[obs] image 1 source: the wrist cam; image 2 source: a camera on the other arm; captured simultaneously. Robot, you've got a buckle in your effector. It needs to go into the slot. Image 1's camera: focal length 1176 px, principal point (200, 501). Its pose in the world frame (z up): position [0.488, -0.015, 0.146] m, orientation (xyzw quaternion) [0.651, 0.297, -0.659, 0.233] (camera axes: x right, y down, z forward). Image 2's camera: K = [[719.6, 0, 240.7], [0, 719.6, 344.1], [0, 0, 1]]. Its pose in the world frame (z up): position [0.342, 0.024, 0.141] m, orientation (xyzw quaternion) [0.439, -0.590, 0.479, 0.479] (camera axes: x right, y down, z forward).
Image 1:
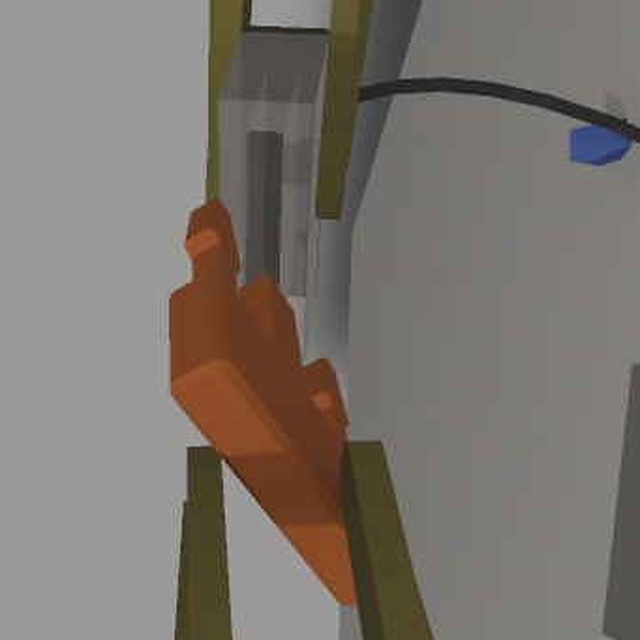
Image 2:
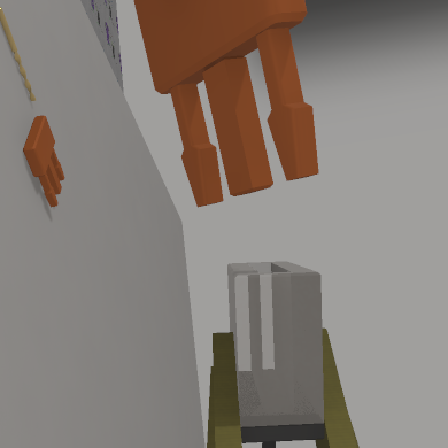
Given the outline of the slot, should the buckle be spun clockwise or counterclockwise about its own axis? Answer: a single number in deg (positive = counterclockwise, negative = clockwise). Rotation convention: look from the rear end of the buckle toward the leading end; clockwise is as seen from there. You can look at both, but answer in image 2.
-31
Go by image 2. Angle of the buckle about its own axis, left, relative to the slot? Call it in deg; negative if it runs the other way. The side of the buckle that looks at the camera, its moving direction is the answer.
-31
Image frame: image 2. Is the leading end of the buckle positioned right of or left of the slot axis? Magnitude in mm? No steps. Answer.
Left, 2 mm
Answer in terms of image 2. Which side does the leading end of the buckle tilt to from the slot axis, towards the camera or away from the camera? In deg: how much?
Away, 1°
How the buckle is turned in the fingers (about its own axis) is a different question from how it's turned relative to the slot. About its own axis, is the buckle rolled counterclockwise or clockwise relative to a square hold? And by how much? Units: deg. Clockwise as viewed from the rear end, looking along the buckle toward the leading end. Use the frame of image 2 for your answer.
Counterclockwise, 31°
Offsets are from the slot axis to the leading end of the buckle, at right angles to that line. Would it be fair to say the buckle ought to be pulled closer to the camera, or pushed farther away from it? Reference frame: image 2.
pushed
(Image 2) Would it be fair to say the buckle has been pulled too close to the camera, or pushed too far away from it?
pulled
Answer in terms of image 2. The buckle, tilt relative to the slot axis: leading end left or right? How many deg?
Right, 11°
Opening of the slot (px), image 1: (263, 252)
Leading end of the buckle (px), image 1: (266, 297)
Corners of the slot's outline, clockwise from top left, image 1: (246, 130), (283, 132), (277, 358), (245, 355)
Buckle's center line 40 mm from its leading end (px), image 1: (290, 491)
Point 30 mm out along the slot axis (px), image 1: (234, 374)
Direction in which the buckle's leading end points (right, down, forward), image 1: [-0.03, -0.68, 0.73]
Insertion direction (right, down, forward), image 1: [0.16, -0.68, 0.72]
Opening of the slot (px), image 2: (266, 267)
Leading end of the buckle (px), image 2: (252, 192)
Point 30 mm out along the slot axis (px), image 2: (260, 97)
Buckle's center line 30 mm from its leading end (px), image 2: (213, 19)
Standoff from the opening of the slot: 14 mm
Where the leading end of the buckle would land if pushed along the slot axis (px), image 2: (254, 267)
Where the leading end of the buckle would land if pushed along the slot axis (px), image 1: (277, 247)
